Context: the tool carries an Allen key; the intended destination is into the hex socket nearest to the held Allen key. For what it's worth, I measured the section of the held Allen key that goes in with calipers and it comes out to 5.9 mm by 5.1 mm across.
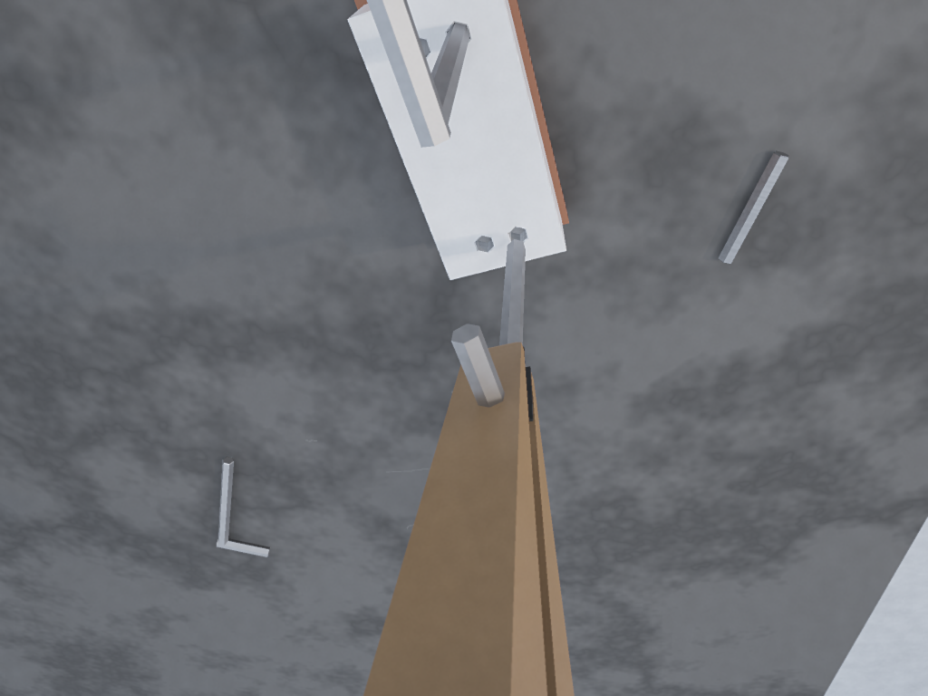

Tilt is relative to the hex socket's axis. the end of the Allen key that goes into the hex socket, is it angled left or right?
right
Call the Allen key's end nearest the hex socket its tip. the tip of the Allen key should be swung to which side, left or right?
left
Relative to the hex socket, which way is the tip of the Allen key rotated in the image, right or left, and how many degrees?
Right, 2.3 degrees
